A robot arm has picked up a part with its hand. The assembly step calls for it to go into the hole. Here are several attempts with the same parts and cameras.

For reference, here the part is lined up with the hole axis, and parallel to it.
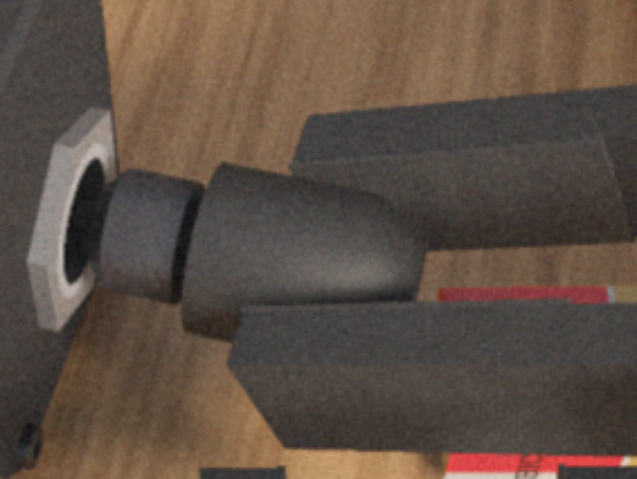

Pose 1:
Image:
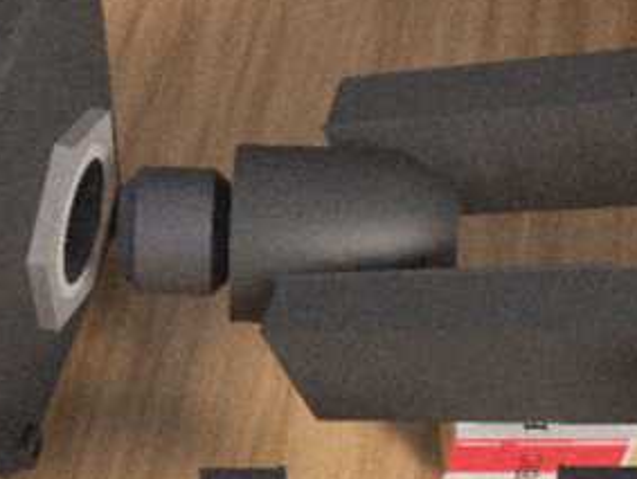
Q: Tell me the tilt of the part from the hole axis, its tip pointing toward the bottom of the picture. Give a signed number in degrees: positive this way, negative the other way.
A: +10
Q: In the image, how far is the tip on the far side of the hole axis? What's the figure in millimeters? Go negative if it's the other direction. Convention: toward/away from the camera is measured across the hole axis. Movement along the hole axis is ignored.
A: -5
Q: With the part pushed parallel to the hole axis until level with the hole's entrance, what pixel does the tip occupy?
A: (75, 219)

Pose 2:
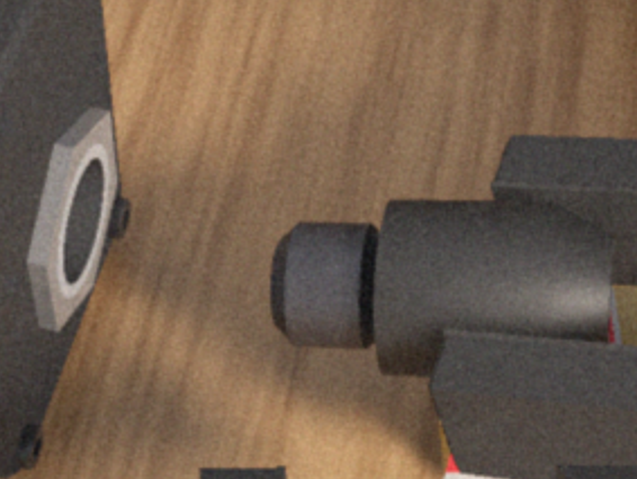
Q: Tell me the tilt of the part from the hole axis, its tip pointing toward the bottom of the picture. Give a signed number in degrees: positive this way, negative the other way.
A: +10
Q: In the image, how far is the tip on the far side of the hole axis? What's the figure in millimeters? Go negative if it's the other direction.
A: +4
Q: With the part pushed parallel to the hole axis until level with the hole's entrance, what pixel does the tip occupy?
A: (86, 241)

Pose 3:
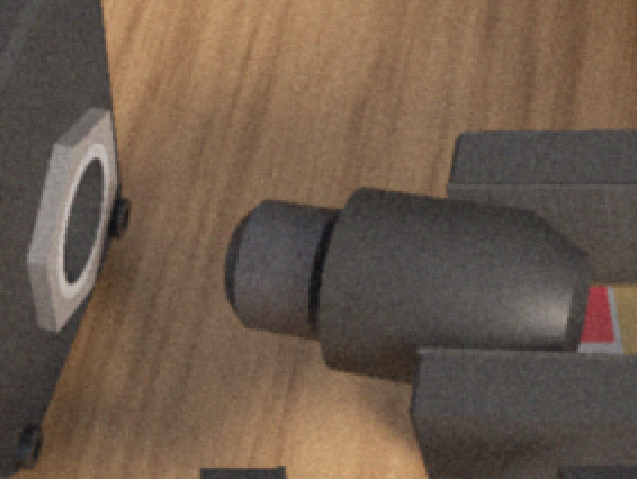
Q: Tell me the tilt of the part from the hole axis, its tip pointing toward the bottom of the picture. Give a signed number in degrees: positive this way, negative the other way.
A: +3
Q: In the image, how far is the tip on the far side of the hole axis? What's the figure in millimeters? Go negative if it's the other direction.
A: -6
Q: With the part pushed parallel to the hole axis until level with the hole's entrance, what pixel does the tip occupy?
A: (70, 223)

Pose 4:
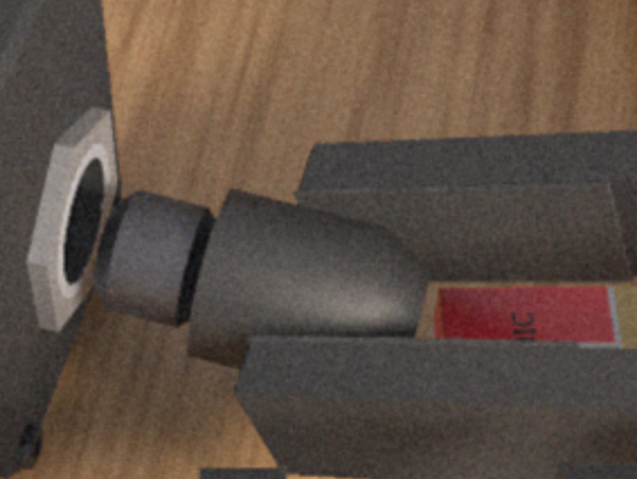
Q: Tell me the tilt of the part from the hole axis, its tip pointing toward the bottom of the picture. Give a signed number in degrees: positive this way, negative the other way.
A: -2
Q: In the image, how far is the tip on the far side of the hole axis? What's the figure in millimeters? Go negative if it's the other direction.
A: +1
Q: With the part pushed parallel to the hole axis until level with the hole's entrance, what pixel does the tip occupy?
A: (81, 239)

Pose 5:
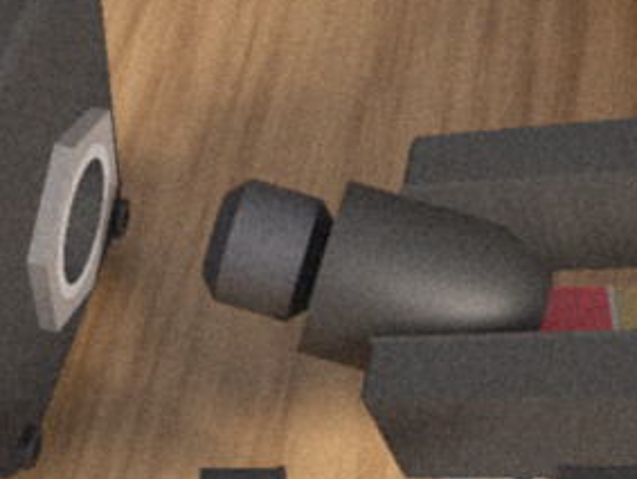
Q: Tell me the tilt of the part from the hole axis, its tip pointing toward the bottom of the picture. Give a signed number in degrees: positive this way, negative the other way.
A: -4
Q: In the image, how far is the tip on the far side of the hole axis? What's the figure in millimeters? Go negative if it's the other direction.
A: -3
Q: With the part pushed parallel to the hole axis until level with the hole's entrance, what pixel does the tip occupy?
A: (81, 205)

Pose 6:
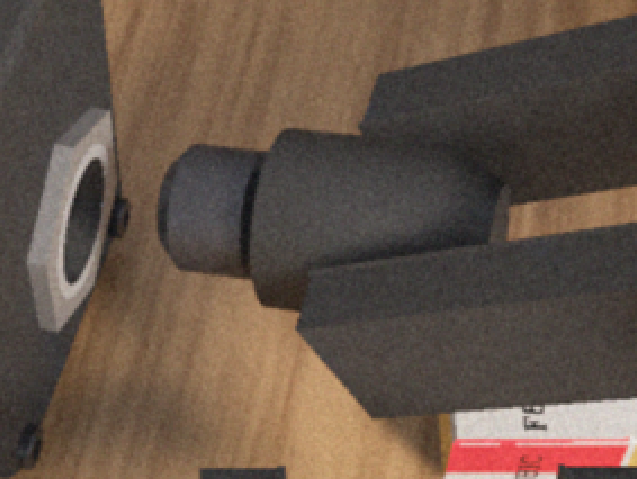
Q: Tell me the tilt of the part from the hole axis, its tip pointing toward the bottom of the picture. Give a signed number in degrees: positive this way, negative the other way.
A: +5
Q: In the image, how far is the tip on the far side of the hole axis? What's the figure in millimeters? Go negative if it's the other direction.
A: -2
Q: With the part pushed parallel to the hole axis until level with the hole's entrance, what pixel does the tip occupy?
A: (86, 186)

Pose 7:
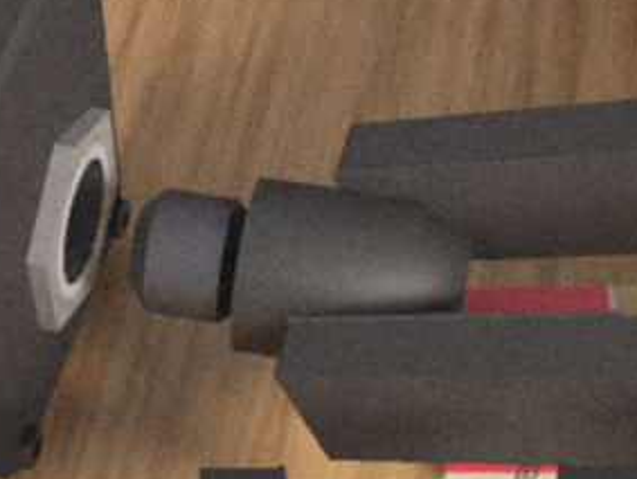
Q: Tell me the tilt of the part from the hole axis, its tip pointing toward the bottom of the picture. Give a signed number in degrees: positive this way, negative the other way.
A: +4
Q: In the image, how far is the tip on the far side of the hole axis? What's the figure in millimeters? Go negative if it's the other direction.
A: -1
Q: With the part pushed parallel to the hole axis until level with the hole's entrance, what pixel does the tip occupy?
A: (78, 234)
